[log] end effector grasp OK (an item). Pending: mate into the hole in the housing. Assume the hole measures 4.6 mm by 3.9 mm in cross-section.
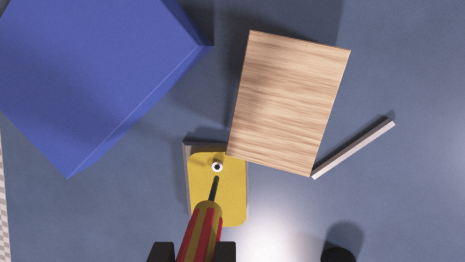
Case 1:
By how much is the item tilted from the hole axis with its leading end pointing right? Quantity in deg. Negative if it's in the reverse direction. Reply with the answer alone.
+1.6

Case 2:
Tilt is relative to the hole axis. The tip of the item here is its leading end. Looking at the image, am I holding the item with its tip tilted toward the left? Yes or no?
No

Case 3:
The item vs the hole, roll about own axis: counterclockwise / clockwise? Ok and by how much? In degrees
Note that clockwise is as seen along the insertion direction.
Can't tell exactly from this view: somewhere between 25.0° clockwise and 21.0° counterclockwise. A closer look or another angle would help.

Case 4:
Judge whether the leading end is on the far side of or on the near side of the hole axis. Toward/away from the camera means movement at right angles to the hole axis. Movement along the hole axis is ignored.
far side

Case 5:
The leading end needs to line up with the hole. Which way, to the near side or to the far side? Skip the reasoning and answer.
near side
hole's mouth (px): (217, 167)
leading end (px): (216, 177)
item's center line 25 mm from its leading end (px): (211, 197)
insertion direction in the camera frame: [0.03, -0.30, 0.95]
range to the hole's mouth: 18.5 cm
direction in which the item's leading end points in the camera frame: [0.06, -0.30, 0.95]
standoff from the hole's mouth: 6.7 mm
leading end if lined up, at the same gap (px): (216, 171)
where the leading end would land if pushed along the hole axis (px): (217, 173)
